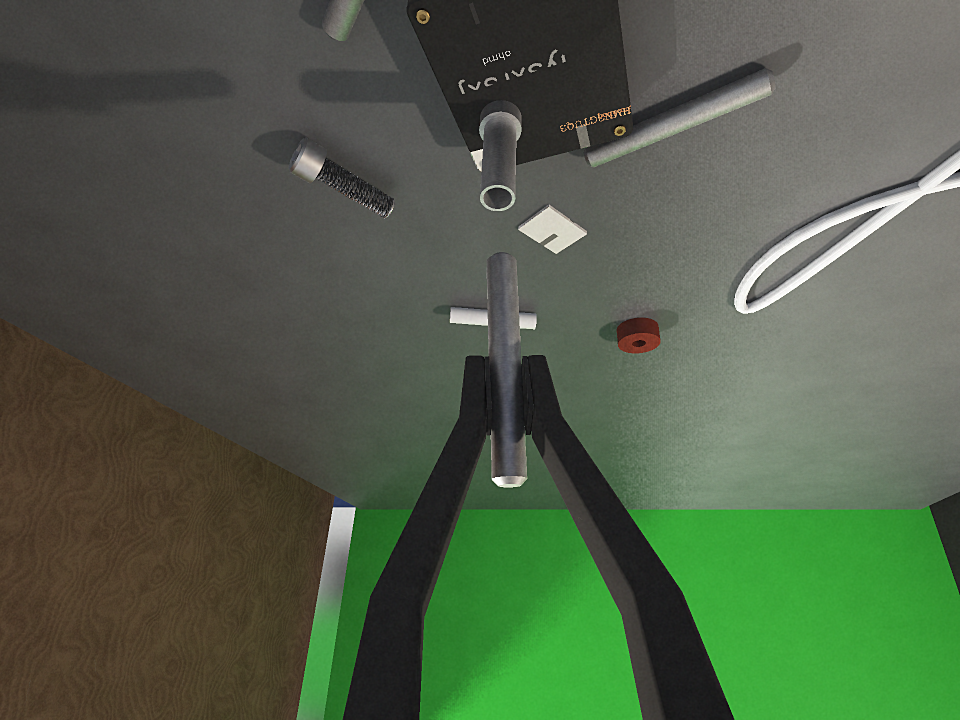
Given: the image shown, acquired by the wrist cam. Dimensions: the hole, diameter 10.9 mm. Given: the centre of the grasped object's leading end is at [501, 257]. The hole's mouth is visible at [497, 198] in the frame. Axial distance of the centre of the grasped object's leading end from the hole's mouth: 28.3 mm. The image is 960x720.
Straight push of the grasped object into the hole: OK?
Not yet. Tilt the grasped object's rear end 3° left and 6° towards the camera, pivoting on its tip. Shift the grasped object 2.1 mm left. Then push it straight in.
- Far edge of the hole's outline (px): [497, 208]
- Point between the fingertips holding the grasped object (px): [504, 369]
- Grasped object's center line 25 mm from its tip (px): [503, 321]
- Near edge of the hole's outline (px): [497, 187]
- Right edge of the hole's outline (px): [512, 198]
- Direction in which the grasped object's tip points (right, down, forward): [-0.01, -0.93, 0.37]
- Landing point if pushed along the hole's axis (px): [503, 198]
